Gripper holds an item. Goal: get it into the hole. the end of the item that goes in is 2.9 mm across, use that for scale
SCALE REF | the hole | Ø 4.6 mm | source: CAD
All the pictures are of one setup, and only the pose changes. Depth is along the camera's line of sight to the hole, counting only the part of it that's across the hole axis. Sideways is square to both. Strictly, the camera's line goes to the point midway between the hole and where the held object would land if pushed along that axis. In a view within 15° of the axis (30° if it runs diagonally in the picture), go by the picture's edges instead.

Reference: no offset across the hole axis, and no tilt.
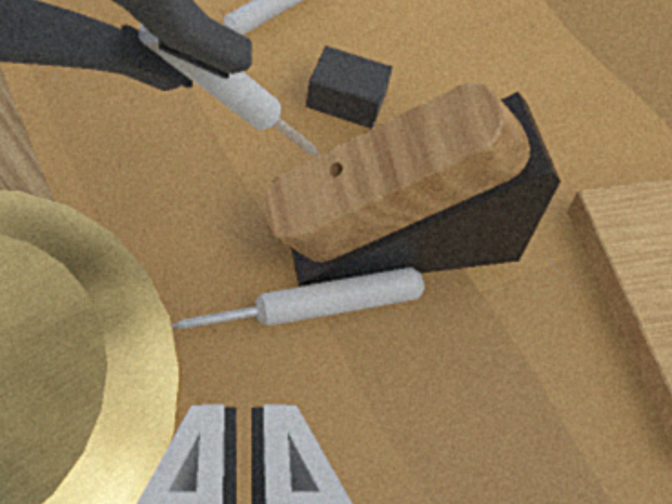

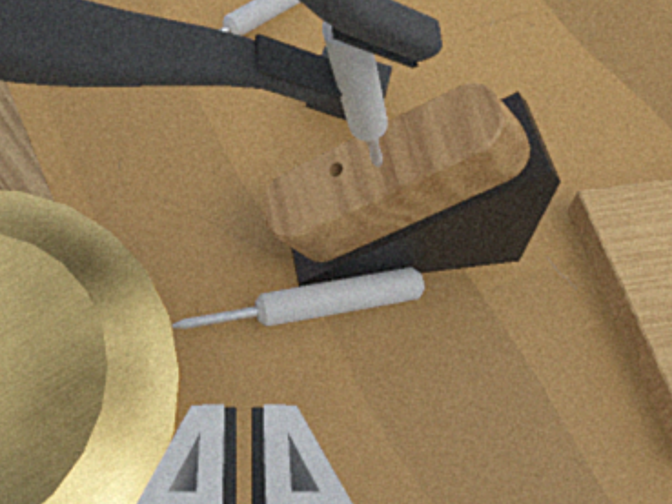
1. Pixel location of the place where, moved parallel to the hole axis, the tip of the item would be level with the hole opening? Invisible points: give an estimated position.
(393, 179)
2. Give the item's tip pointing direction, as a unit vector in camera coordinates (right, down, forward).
[0.21, 0.49, 0.85]
